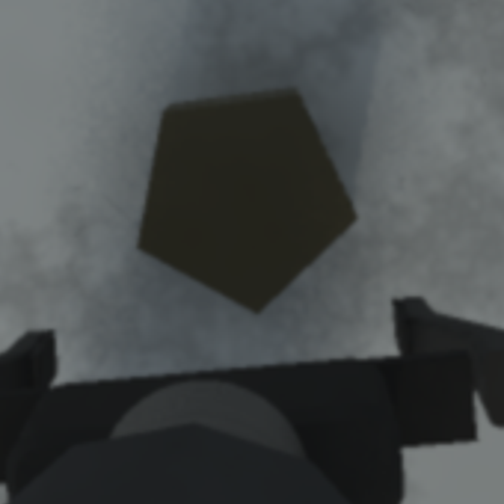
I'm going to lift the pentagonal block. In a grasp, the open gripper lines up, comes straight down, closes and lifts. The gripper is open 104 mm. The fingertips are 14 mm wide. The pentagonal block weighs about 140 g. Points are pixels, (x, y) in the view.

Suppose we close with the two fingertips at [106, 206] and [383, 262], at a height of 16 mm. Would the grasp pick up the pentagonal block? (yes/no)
yes
